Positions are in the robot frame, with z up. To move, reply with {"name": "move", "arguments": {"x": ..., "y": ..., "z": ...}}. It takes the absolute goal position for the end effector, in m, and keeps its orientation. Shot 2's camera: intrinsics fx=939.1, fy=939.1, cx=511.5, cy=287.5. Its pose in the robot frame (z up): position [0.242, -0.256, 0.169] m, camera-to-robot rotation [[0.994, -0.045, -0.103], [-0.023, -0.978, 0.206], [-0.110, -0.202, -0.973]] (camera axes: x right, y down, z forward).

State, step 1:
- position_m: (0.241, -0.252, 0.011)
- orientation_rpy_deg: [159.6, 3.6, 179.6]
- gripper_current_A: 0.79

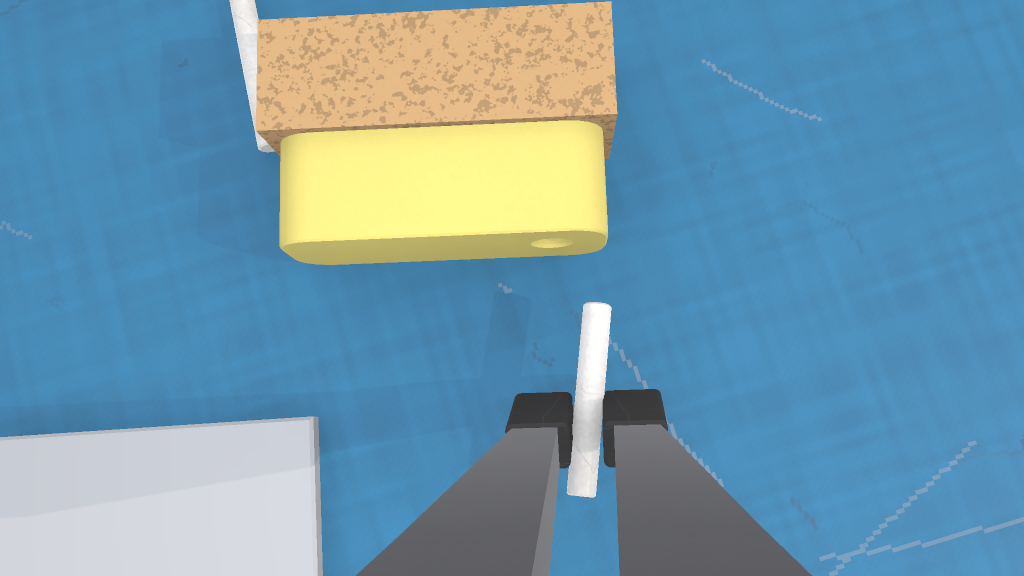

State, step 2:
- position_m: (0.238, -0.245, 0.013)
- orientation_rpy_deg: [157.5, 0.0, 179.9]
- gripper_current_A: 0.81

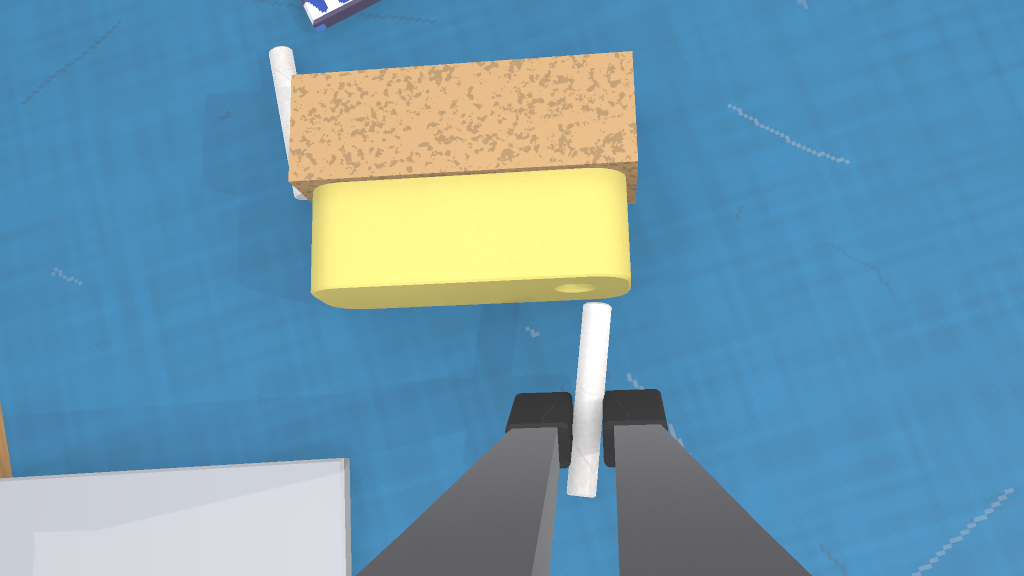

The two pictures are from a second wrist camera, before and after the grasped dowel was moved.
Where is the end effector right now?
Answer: (0.238, -0.245, 0.013)
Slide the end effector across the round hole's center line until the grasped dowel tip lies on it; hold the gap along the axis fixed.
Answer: {"name": "move", "arguments": {"x": 0.234, "y": -0.245, "z": 0.009}}
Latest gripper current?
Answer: 0.81 A
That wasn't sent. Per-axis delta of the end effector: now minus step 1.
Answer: (-0.003, 0.007, 0.002)
